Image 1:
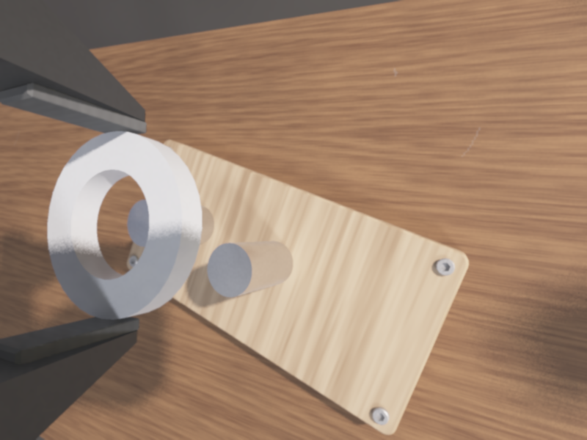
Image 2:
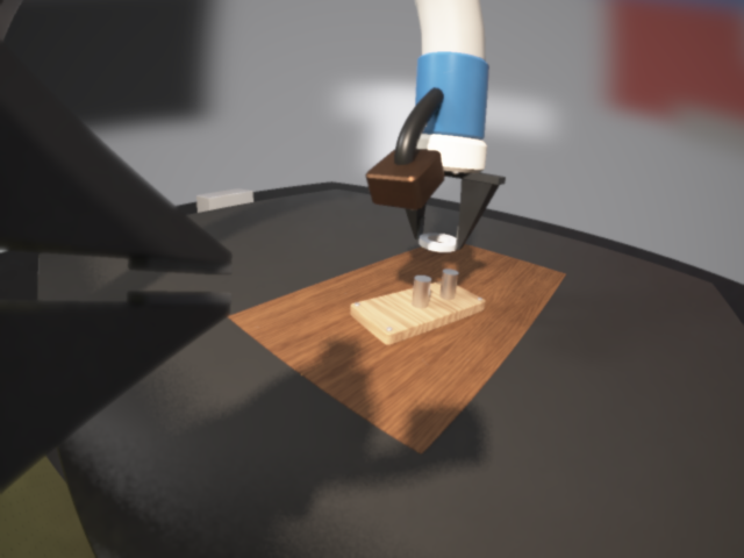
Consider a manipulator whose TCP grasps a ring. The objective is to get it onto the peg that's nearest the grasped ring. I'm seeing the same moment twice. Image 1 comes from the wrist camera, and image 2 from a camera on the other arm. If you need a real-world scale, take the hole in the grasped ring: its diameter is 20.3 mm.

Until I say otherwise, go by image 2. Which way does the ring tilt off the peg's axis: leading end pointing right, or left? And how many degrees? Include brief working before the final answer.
Leading end at (438, 245)
10 mm back along its center line: (439, 234)
If it were straight, that would be at (439, 234)
The difference has a component of 0.1 px right
At about 1.16 px/mm, that's 0.1 / 1.16 = 0.1 mm
Its rear end leans asin(0.1 / 10) = 1° that way, so its leading end points left
Answer: Left, 1°

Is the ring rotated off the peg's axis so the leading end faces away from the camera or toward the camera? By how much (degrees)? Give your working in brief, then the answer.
If it were straight, the ring would be seen about 74° from end-on
It's seen about 72° from end-on
Its rear end leans 74 - 72 = 2° toward the camera, so its leading end points away from the camera
Answer: Away, 2°

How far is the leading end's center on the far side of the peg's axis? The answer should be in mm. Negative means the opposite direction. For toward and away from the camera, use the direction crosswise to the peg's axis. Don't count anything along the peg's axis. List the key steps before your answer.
Image 2: leading end at (438, 245), peg at (422, 278)
Image 1: leading end at (132, 225), peg at (229, 269)
Let g be the gap along the axis, d the offset away from image 2's camera, and s the offset to the right in image 2
s ≈ 10.5 mm
In image 2 it looks 30.6 mm out along the axis: 0.93 g + 0.38 d - 0.01 s = 30.6
In image 1 it looks 17.5 mm out along the axis: 0.59 g + 0.79 d + 0.18 s = 17.5
Solving: g = 35.9 mm, d = -7.0 mm
Answer: -7.0

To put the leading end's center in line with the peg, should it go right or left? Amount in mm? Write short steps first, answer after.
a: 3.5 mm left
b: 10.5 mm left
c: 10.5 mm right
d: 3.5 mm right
Leading end at (438, 245), peg at (422, 278)
Gap along the axis ≈ 35.9 mm
Pushed straight on, it lands at (433, 282)
Its miss has a component of 11.4 px right
Scale that way ≈ 1.09 px/mm
Offset = 11.4 / 1.09 = 10.5 mm
Answer: b

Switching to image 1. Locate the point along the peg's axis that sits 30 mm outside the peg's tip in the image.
(146, 283)

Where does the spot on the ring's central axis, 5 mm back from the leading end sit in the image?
(109, 224)

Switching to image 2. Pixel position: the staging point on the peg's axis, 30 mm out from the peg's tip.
(426, 247)

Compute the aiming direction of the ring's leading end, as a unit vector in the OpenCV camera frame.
[-0.05, 0.91, 0.42]

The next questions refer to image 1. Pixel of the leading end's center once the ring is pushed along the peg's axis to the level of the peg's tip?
(235, 227)

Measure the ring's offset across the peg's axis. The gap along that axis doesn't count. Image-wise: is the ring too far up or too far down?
Too far up
